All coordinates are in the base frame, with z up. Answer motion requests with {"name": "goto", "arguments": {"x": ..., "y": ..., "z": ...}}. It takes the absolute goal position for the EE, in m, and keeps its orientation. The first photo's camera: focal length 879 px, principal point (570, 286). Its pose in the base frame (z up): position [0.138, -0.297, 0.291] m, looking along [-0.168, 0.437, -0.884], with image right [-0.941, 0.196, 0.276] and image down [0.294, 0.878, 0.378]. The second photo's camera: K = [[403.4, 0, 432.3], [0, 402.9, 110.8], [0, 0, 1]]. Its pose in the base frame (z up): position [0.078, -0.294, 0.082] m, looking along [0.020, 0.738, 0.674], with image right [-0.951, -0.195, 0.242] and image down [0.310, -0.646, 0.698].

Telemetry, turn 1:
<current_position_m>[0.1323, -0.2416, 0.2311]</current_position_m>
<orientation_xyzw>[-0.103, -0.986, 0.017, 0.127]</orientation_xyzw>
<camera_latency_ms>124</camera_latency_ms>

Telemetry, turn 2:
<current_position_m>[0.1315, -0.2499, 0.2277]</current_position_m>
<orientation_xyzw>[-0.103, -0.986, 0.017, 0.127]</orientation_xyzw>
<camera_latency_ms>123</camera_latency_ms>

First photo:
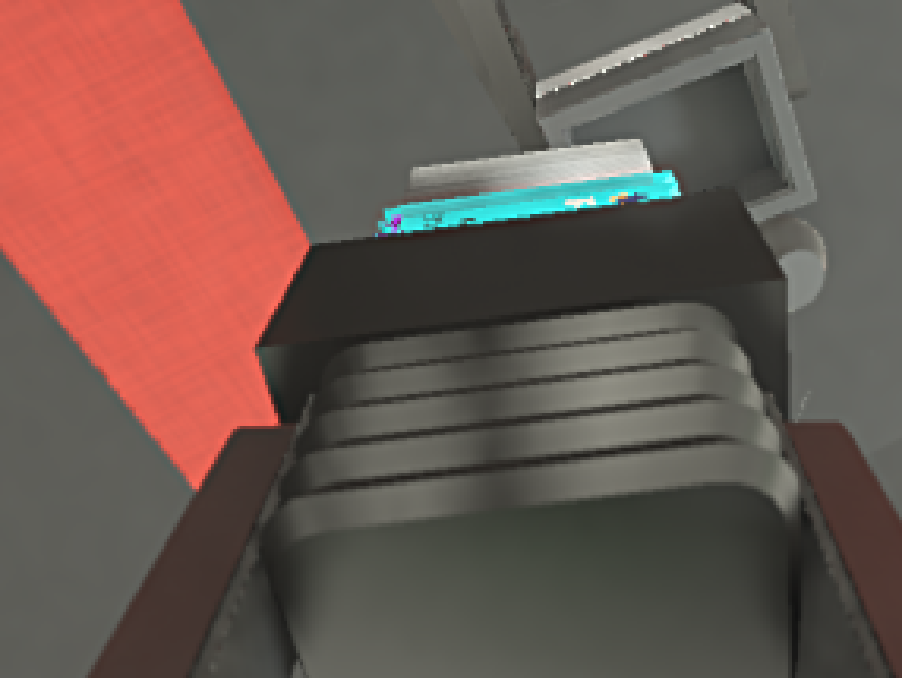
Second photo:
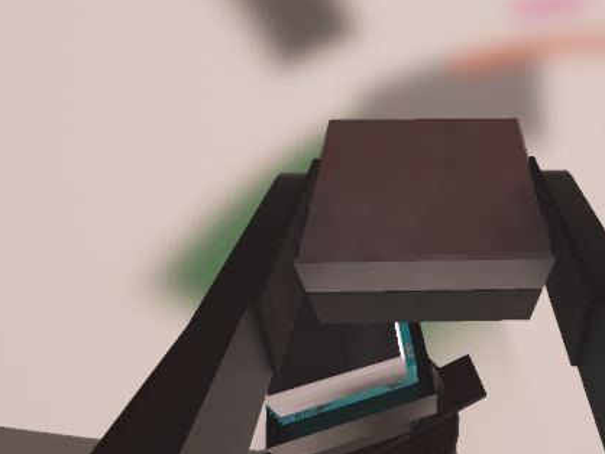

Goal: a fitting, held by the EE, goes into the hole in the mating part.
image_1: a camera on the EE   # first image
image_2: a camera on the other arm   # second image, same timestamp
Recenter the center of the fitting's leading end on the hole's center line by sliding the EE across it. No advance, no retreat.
{"name": "goto", "arguments": {"x": 0.1089, "y": -0.2469, "z": 0.2335}}

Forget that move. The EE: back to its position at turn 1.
{"name": "goto", "arguments": {"x": 0.1323, "y": -0.2416, "z": 0.2311}}
